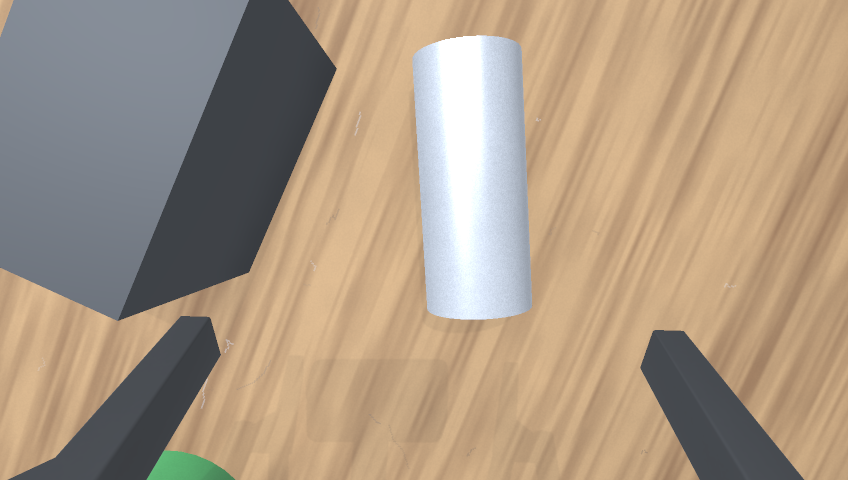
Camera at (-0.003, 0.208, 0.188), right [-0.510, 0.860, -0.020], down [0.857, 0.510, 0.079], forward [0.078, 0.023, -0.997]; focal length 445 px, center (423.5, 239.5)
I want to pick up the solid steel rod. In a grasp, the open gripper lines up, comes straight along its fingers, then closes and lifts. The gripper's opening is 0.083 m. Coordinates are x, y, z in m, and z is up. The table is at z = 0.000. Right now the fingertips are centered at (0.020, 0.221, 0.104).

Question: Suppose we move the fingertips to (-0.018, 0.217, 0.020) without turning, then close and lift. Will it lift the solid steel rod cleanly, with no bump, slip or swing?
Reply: Yes
